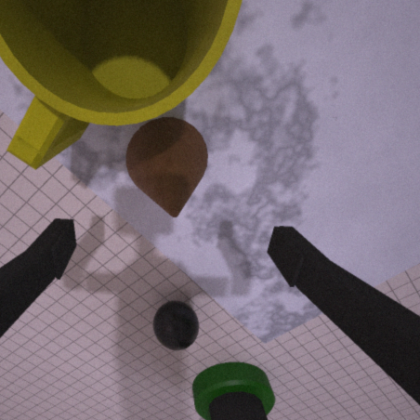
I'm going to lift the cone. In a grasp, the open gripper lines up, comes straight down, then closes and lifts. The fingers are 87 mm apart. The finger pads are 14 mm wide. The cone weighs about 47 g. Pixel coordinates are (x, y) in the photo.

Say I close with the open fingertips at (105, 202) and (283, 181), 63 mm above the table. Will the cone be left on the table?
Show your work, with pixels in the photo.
Way in: clear.
The fingers overlap it by 22 mm from their tips.
Width at the pads: 16 mm
Once gripped, the pads press on it about 20° from head-on.
Weight: about 47 g
Center of mass: (168, 170), 0 mm horizontally from the middle of where it's gripped
The pads can hold that.
Answer: No.
